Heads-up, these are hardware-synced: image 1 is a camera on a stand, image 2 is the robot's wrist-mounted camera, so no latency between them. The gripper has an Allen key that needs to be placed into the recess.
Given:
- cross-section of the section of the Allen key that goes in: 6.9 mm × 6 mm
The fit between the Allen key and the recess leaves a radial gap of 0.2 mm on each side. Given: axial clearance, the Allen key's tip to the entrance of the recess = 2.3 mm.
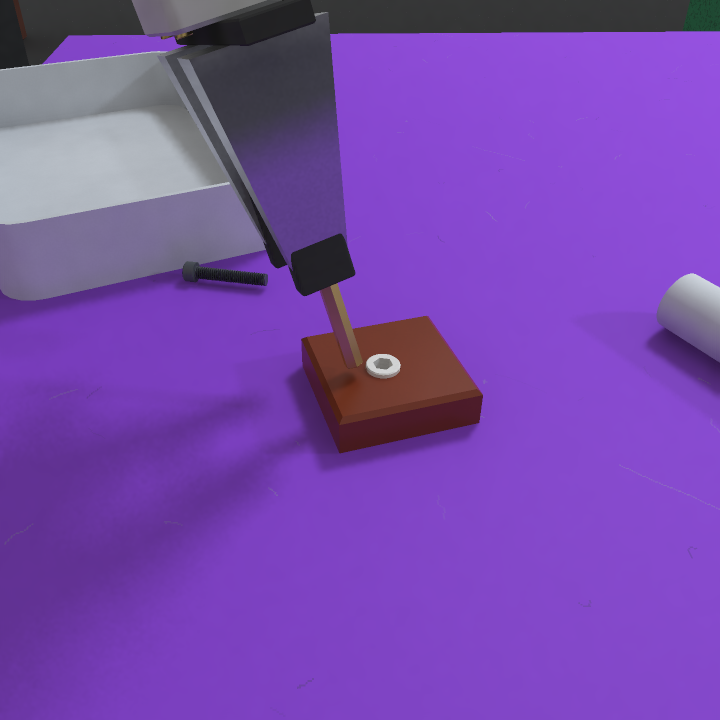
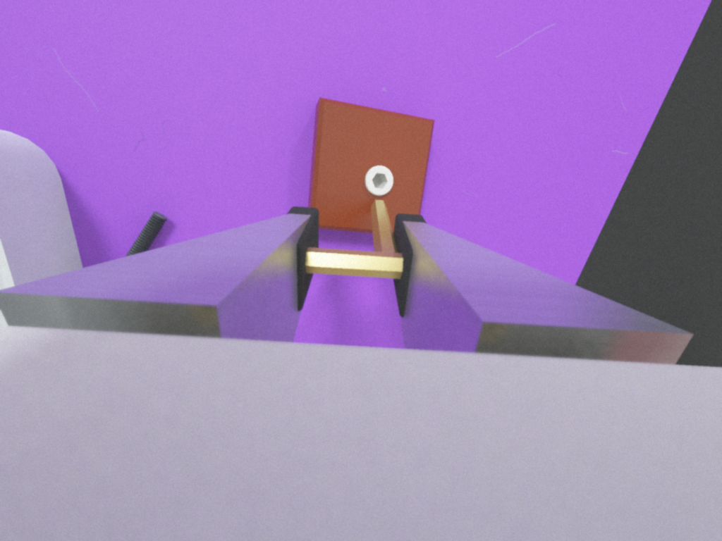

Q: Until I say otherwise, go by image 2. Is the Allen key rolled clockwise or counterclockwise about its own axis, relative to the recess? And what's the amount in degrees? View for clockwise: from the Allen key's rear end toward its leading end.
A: counterclockwise, 4°
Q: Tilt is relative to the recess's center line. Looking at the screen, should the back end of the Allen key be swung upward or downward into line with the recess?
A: upward
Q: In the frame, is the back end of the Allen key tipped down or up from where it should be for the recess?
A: down
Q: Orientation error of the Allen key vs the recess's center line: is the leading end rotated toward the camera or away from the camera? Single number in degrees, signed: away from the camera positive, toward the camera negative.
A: 14
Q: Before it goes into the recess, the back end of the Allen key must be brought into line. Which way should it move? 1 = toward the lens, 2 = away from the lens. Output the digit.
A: 2
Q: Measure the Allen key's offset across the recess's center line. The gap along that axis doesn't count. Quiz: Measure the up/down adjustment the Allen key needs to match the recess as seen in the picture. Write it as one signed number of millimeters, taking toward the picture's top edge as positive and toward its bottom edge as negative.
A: +11.1 mm
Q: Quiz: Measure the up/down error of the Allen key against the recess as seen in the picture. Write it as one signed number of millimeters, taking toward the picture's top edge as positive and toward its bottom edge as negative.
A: -11.1 mm
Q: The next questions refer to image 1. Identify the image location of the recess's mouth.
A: x=383, y=363
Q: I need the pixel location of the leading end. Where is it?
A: x=354, y=364
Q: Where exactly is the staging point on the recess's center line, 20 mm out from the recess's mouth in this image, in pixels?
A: x=384, y=318
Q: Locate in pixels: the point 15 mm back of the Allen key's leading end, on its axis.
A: x=342, y=328
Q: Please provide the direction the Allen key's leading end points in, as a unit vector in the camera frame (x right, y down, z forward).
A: [0.28, 0.84, 0.46]
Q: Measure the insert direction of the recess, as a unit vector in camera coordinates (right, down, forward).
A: [-0.01, 0.79, 0.61]
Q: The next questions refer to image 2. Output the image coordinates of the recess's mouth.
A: x=379, y=180
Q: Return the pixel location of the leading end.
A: x=378, y=206
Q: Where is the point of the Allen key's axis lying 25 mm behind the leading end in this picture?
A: x=381, y=223
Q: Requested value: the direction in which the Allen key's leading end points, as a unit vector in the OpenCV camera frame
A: [0.01, -0.43, 0.90]
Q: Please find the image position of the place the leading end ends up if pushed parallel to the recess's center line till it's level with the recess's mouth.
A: x=377, y=206
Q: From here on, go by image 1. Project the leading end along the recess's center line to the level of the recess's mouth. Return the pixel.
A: x=354, y=369
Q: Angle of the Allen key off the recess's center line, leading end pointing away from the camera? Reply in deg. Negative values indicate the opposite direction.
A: -8
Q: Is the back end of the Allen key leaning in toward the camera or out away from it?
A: away
